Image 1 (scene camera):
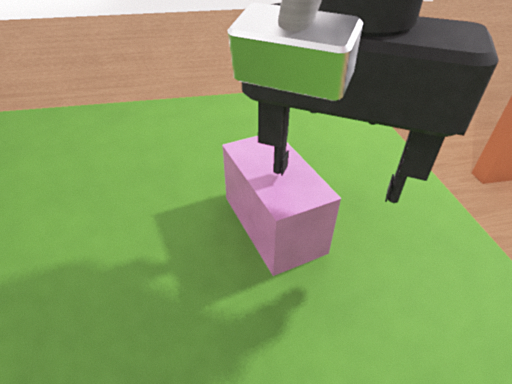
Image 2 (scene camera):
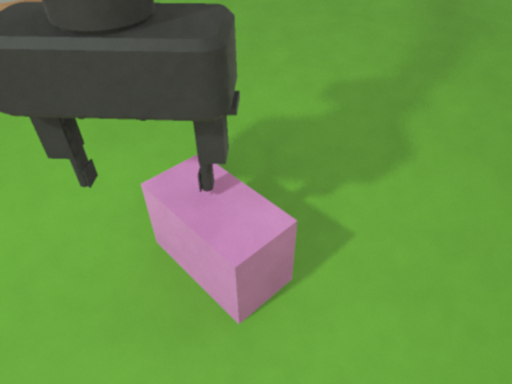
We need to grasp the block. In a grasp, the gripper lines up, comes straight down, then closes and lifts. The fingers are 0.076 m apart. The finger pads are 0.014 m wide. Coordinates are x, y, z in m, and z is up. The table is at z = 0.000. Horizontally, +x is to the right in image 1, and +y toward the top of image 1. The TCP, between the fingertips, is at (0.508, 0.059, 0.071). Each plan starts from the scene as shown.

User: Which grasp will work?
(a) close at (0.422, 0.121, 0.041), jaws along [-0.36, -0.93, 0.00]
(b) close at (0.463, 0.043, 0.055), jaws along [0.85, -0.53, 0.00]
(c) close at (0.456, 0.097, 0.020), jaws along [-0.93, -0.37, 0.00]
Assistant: (c)

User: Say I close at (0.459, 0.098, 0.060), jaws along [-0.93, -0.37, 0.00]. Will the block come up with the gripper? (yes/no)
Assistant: yes

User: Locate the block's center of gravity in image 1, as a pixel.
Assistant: (274, 198)

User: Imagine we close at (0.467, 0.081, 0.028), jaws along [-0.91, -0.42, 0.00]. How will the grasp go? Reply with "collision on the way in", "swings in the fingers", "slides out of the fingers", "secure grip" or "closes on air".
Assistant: secure grip

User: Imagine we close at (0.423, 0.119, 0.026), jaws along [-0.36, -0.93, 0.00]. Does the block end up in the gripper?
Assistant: No.

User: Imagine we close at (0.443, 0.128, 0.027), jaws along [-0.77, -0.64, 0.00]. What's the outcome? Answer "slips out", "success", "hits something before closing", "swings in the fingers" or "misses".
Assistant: success
